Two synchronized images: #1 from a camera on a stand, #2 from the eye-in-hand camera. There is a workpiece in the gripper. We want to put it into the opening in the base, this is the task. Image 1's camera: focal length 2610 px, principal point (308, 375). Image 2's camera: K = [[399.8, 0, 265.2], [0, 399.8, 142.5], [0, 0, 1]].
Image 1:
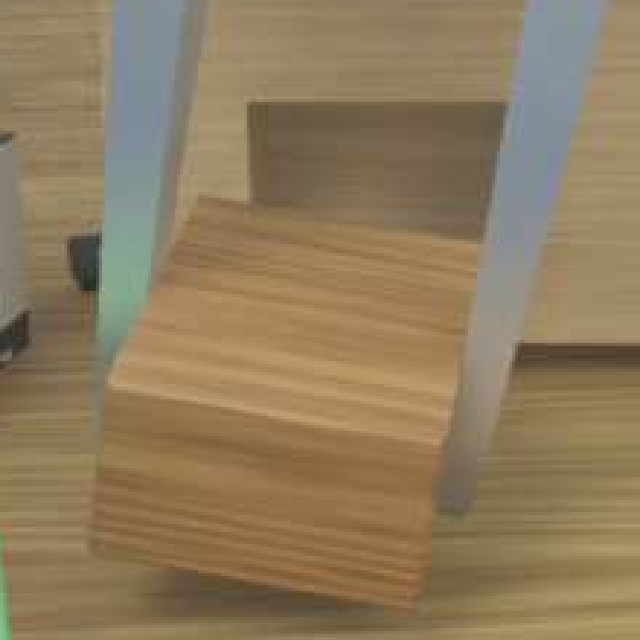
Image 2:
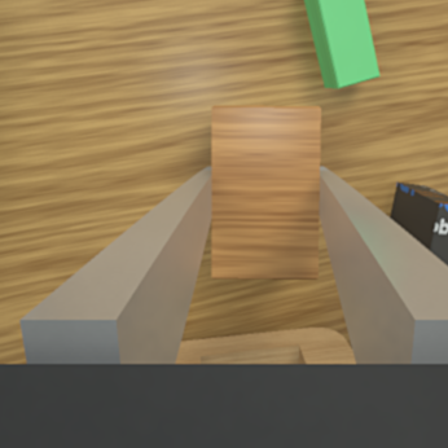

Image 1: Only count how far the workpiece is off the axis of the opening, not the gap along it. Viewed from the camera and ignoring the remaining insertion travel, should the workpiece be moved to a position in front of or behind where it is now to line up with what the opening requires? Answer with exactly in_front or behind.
in_front
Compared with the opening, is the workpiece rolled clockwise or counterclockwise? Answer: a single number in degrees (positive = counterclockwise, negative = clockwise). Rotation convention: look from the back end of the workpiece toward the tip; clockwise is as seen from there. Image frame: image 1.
-10
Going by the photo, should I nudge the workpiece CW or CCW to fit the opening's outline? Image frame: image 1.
Nudge it 10° CCW.
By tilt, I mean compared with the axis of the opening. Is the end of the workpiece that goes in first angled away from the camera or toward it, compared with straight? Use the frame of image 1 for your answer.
toward
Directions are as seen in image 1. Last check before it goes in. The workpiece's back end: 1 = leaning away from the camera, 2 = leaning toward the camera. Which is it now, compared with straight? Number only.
1
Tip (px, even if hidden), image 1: (331, 294)
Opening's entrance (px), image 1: (389, 187)
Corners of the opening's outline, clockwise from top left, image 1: (246, 101), (532, 101), (532, 272), (252, 270)
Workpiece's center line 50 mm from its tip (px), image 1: (280, 445)
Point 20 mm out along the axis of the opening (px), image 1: (378, 220)
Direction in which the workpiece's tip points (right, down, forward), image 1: [0.13, -0.40, 0.91]
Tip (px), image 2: (265, 268)
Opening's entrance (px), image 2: (255, 372)
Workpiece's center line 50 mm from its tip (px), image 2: (266, 145)
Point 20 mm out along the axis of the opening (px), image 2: (255, 327)
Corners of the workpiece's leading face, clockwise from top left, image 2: (220, 258), (309, 259), (316, 279), (214, 278)
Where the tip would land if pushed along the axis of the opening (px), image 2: (264, 363)
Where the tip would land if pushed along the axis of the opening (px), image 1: (360, 215)
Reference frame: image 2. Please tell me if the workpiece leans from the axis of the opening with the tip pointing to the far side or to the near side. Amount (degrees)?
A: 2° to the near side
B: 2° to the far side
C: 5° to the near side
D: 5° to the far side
C
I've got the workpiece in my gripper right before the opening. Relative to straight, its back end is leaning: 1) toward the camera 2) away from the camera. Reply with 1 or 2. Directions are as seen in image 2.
2
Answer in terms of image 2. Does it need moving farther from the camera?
No.
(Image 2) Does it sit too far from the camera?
Yes.
